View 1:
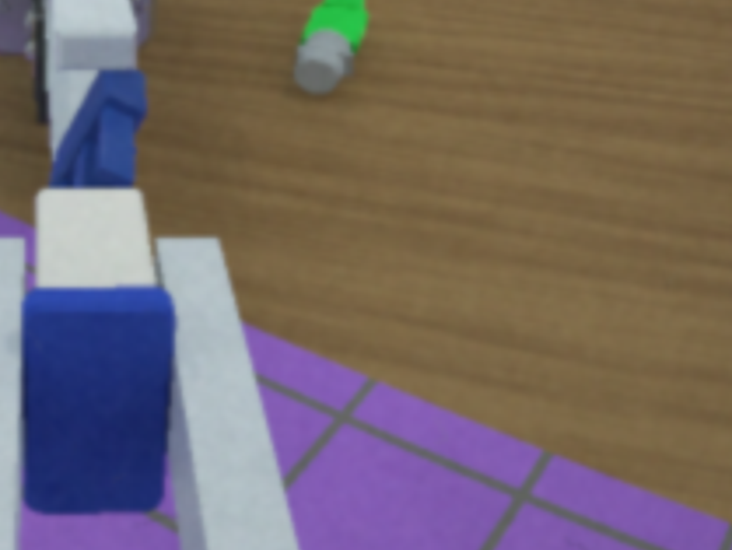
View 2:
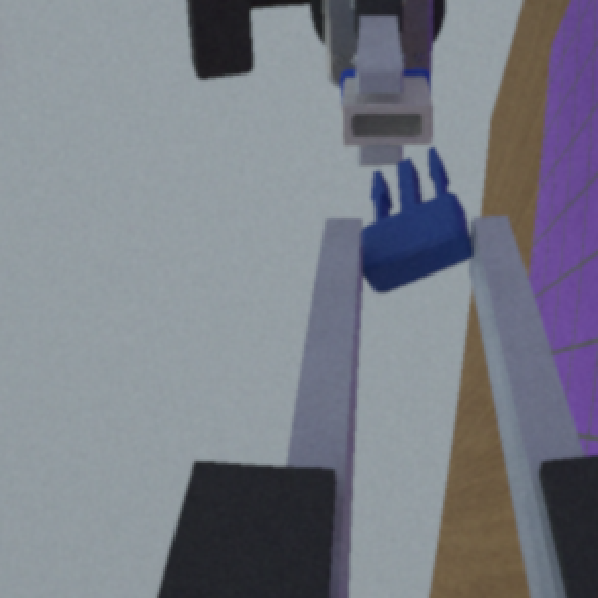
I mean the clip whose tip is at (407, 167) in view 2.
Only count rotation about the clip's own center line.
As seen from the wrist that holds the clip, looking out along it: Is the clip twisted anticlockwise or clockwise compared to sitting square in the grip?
Anticlockwise
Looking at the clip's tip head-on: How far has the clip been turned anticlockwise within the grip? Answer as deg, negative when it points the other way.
-25
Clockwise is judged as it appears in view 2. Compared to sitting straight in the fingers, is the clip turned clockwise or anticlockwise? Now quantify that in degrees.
Anticlockwise, 25°
